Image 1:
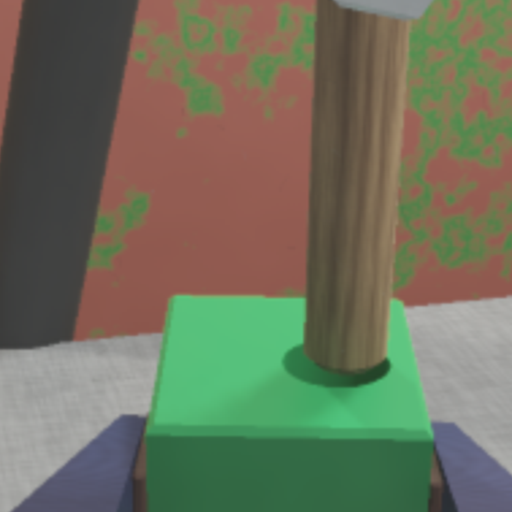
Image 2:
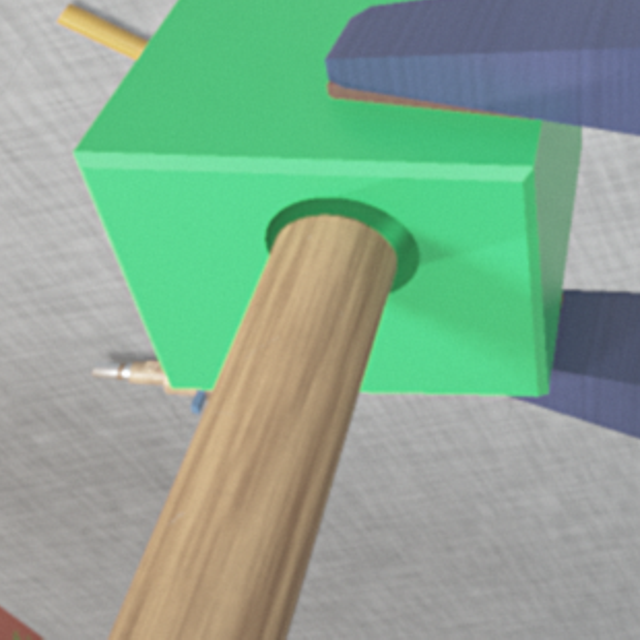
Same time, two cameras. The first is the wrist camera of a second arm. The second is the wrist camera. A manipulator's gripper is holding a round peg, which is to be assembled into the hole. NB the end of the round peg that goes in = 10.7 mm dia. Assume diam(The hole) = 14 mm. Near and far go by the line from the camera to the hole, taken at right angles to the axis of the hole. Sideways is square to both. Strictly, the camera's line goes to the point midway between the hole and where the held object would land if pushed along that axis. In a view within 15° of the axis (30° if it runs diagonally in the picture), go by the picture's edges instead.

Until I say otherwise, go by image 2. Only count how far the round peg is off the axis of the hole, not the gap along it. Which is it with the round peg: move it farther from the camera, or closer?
Move it farther from the camera, 1.0 mm.
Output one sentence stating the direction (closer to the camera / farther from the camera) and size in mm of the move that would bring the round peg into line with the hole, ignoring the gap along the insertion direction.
Move it 1.0 mm farther from the camera.
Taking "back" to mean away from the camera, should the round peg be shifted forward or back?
back
